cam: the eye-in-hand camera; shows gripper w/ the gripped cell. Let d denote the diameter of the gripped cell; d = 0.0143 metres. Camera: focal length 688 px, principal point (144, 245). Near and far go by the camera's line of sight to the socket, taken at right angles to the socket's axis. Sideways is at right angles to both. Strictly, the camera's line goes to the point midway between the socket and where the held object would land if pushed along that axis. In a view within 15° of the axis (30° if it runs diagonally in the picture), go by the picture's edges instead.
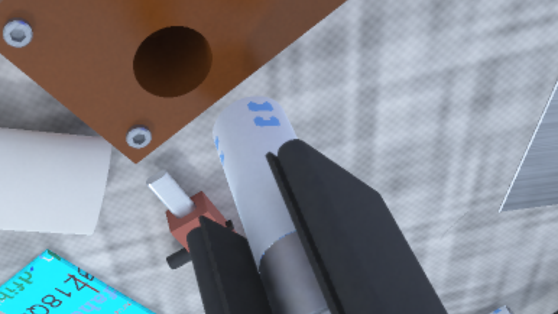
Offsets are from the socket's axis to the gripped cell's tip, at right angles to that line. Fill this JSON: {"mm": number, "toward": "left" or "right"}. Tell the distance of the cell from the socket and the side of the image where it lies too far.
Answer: {"mm": 9, "toward": "right"}
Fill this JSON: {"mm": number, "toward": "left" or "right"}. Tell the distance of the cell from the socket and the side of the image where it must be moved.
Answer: {"mm": 9, "toward": "left"}
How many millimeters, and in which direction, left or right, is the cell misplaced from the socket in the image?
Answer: 9 mm, right
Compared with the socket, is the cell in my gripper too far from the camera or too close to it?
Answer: It's too far from the camera.
